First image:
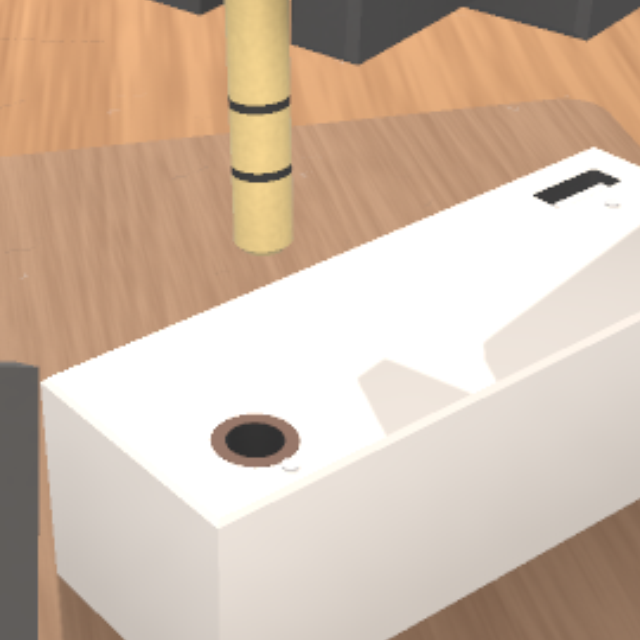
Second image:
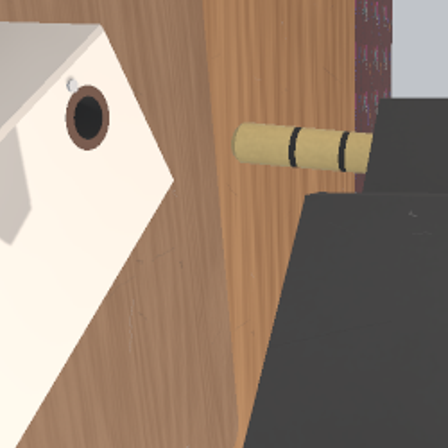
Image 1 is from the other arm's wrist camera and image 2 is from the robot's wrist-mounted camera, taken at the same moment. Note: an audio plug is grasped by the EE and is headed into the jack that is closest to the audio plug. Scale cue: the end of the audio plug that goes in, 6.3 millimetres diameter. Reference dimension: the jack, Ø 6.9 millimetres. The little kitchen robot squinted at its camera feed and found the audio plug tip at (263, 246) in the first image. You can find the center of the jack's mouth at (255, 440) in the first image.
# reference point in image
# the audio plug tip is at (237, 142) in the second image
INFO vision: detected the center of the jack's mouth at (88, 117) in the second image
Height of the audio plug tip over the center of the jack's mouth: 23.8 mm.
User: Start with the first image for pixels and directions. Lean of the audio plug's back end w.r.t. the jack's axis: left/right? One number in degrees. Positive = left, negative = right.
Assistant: 2
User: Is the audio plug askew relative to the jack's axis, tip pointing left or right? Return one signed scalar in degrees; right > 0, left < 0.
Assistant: 2
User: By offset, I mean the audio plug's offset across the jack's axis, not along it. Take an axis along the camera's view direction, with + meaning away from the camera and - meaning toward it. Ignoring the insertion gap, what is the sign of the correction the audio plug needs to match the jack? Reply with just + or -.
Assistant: -
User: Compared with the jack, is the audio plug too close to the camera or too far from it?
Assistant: Too far
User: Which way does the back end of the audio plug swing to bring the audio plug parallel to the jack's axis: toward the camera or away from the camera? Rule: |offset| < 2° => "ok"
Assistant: toward
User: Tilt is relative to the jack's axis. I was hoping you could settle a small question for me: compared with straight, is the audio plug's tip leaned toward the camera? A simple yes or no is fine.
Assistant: Yes
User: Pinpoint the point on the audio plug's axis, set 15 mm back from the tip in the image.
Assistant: (259, 116)
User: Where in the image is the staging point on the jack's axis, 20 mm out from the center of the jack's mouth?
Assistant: (255, 291)
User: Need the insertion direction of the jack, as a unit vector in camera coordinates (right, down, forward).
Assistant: [0.08, 0.83, 0.55]
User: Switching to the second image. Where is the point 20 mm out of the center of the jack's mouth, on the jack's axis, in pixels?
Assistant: (215, 121)
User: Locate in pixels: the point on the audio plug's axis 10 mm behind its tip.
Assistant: (301, 147)
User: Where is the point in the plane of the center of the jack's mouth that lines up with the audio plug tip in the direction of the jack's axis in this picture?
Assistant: (84, 137)
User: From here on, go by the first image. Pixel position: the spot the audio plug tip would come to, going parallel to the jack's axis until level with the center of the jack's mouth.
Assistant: (262, 424)
